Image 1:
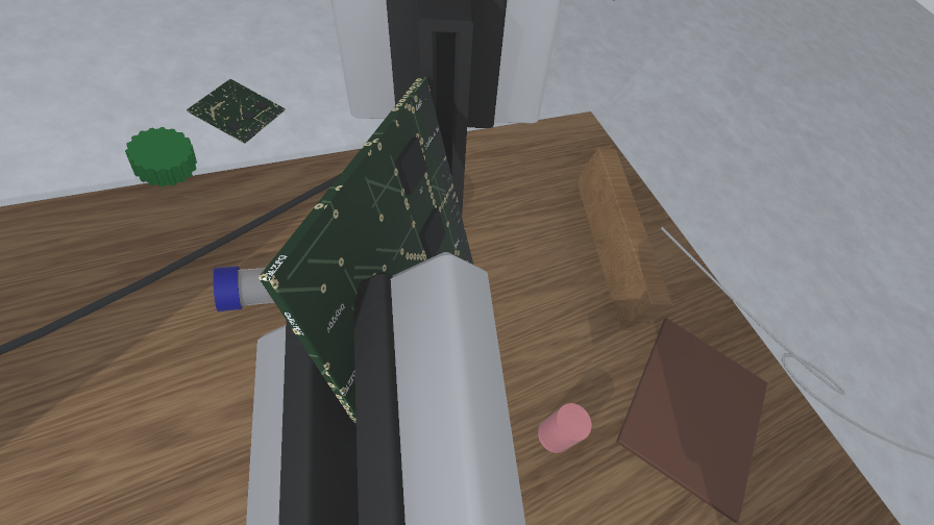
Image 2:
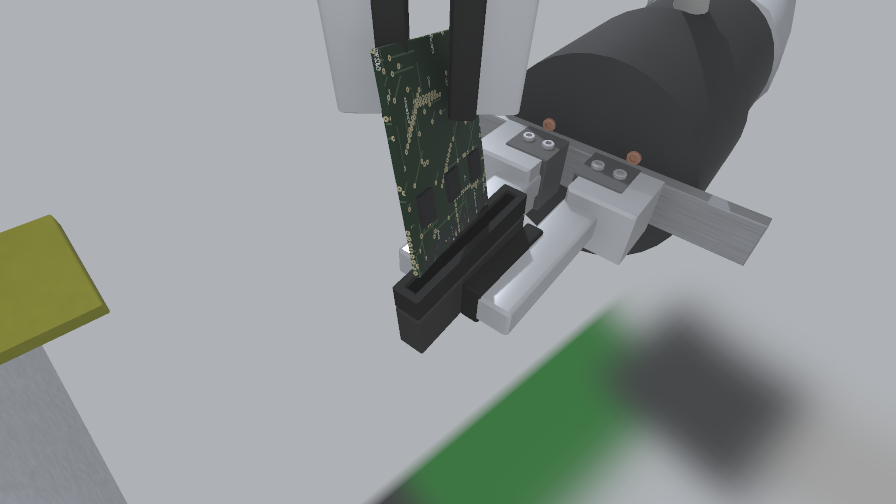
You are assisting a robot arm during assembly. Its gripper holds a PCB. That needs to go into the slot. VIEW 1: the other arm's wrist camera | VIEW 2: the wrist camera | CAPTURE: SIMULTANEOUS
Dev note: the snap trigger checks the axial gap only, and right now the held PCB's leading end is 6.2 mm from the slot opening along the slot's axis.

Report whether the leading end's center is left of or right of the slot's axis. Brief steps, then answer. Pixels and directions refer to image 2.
Leading end at (456, 234), slot at (465, 237)
Gap along the axis ≈ 6.2 mm
Pushed straight in, it lands at (456, 251)
Its miss has a component of 9.2 px left
Scale that way ≈ 3.82 px/mm
Offset = 9.2 / 3.82 = 2.4 mm
=> left
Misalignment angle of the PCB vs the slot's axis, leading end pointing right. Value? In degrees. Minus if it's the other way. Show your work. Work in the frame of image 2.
Leading end at (456, 234)
30 mm back along its center line: (438, 113)
If it were straight, that would be at (455, 131)
The difference has a component of 18.3 px left
At about 4.69 px/mm, that's 18.3 / 4.69 = 3.9 mm
Its back end leans asin(3.9 / 30) = 7° that way, so its leading end points right
=> 7
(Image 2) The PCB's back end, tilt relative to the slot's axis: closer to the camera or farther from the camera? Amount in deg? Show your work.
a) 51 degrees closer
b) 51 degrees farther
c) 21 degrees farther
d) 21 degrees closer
If it were straight, the PCB would be seen about 44° from end-on
It's seen about 65° from end-on
Its back end leans 65 - 44 = 21° farther from the camera, so its leading end points closer to the camera
=> c
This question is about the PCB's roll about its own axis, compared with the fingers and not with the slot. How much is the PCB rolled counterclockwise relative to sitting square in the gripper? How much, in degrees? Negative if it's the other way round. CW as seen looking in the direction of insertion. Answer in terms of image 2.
-26
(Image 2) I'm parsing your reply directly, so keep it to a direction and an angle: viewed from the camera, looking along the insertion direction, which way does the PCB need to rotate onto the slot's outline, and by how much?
clockwise 16°
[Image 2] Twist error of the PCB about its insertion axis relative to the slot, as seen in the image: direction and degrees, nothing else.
counterclockwise 16°
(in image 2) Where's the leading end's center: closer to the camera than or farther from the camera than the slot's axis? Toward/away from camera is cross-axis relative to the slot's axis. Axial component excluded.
closer
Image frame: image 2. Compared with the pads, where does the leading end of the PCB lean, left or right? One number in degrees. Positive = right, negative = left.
9
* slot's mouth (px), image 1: (444, 139)
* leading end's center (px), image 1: (450, 184)
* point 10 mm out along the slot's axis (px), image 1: (444, 181)
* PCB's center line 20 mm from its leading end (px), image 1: (411, 256)
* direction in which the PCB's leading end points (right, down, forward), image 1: [0.29, -0.69, 0.67]
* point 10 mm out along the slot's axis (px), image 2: (466, 209)
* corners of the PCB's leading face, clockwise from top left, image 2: (482, 202), (488, 202), (421, 277), (414, 276)
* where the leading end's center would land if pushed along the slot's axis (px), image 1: (450, 159)
